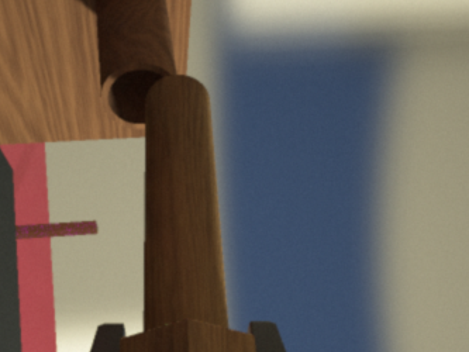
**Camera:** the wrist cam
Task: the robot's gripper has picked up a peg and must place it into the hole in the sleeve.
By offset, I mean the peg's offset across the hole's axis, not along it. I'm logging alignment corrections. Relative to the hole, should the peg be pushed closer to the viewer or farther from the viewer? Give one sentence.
It should be pushed farther from the viewer.
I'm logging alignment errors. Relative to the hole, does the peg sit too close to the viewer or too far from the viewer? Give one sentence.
It sits too close to the viewer.
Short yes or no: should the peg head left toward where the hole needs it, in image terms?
Yes
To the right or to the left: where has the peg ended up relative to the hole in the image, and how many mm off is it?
To the right, 12 mm
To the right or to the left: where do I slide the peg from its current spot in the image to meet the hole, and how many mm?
To the left, 12 mm
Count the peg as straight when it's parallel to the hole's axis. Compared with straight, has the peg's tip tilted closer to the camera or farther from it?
Farther from the camera.
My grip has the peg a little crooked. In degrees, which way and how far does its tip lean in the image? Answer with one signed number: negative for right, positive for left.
-4°
